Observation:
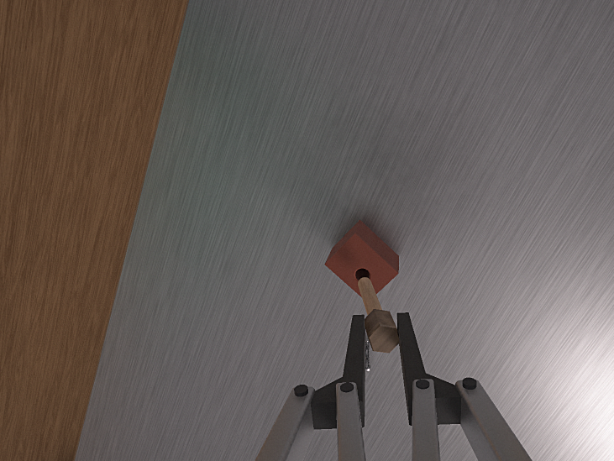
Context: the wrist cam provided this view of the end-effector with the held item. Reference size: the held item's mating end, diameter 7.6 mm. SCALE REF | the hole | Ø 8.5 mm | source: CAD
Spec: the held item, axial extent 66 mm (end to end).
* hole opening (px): x=362, y=275
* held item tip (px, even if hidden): x=364, y=283
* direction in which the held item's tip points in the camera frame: [-0.12, -0.32, 0.94]
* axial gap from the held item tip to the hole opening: 9.6 mm
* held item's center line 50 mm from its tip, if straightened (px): x=355, y=325
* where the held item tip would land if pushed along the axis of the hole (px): x=365, y=276
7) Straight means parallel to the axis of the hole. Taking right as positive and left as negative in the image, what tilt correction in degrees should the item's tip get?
11°
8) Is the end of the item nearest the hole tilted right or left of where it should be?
left
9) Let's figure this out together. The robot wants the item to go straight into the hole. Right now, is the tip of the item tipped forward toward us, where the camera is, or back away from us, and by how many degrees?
Back away from us, 4 degrees.
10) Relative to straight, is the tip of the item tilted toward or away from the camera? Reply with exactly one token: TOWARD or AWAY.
AWAY
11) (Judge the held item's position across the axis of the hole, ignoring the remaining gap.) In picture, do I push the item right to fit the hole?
No
